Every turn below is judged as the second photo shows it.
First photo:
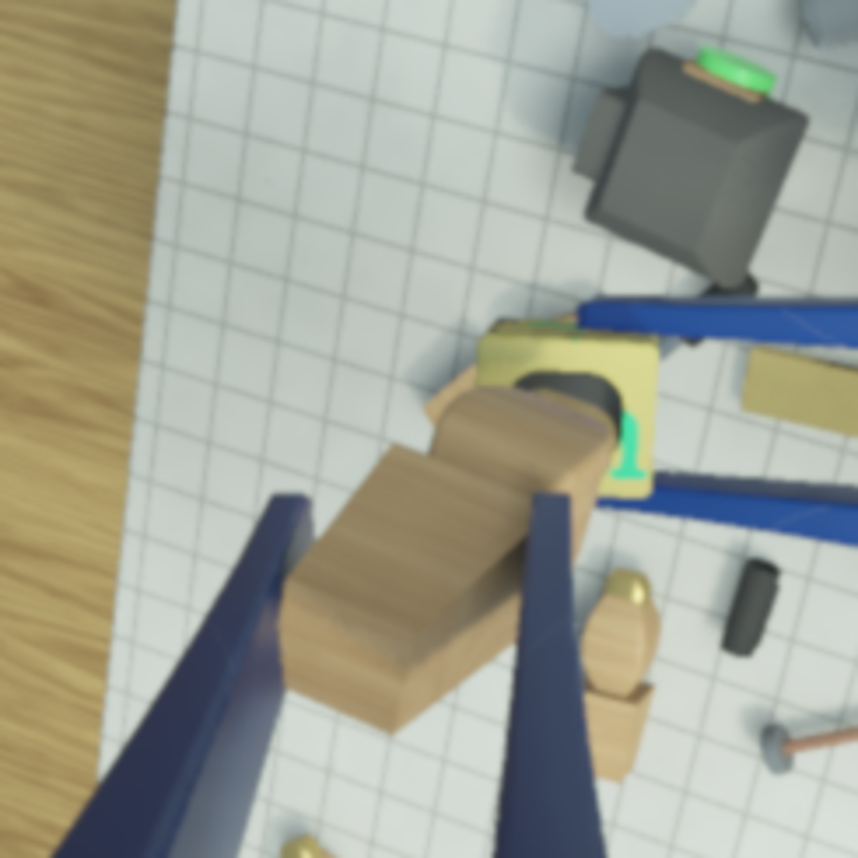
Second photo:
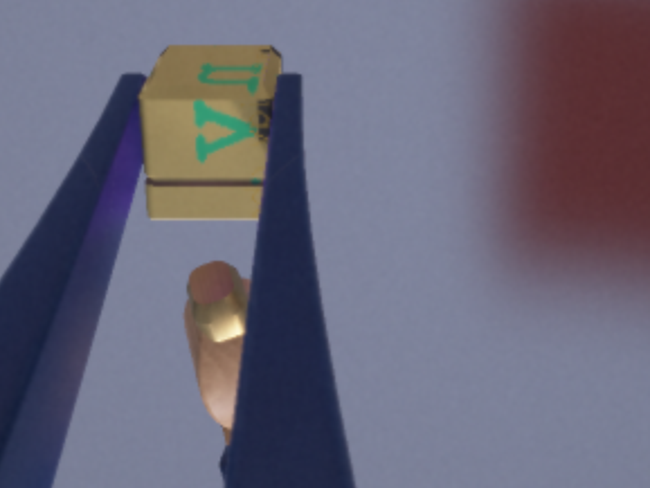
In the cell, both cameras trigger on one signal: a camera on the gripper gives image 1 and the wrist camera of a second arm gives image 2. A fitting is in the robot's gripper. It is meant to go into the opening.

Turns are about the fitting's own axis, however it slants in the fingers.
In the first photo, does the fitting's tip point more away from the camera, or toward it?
away
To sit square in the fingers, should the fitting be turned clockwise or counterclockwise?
clockwise
